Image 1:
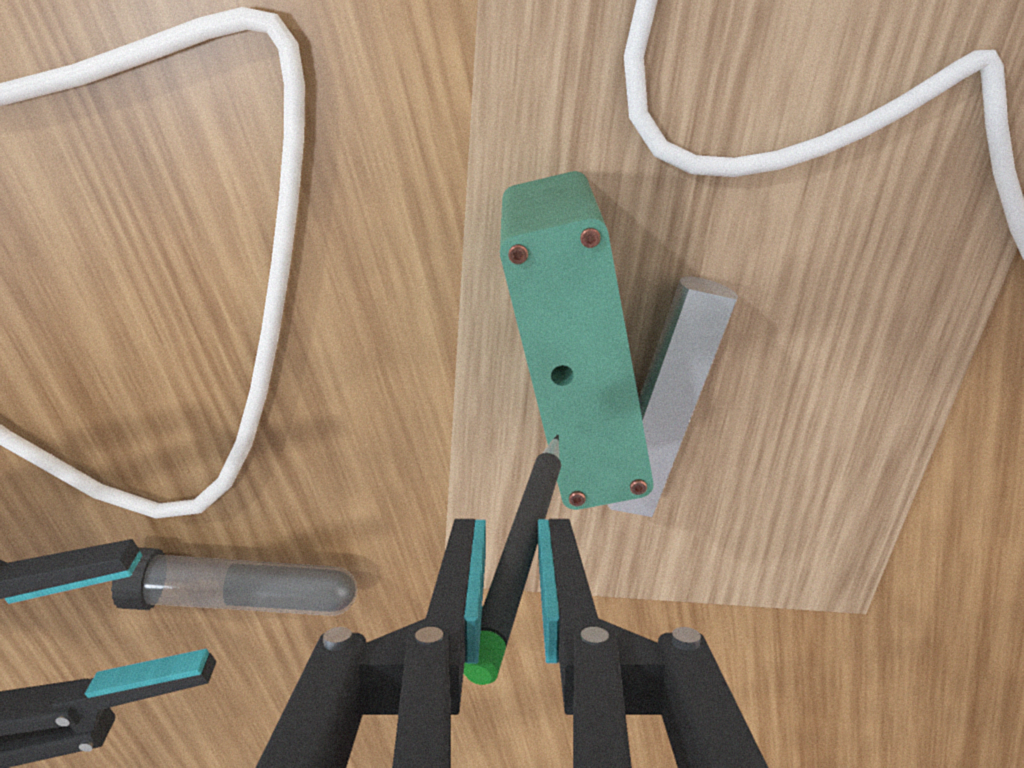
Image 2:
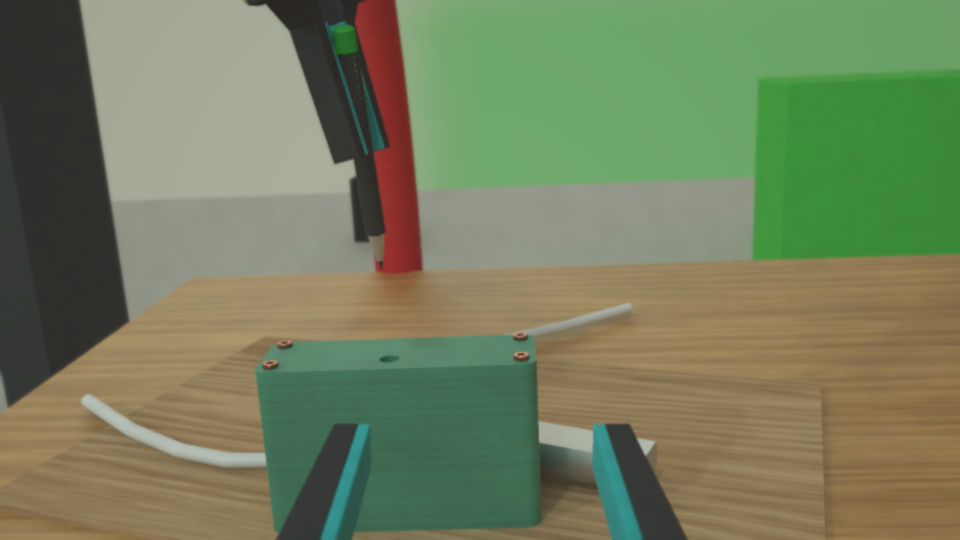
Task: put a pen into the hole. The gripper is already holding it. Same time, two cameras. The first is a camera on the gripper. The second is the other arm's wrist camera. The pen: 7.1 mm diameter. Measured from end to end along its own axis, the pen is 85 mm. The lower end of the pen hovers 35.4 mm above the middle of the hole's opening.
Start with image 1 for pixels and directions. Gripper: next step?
Swing the pen's tail end 13° right, pivoting on its leading end. Shift the pen 3.5 mm right and 0.5 mm to the near side. Then guide it straight in.
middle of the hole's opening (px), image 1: [562, 375]
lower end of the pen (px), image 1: [557, 435]
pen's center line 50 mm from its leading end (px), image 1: [519, 550]
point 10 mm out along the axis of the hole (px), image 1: [564, 390]
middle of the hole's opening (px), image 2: [389, 358]
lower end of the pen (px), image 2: [381, 268]
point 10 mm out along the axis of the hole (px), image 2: [387, 333]
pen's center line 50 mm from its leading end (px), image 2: [360, 135]
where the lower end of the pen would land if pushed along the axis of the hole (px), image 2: [388, 362]
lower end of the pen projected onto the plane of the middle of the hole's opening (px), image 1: [551, 378]

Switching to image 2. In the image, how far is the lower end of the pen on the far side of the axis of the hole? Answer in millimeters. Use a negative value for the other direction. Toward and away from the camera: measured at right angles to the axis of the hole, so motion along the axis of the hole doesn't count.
-3.5

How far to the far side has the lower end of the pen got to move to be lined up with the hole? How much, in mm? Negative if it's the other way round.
3.5
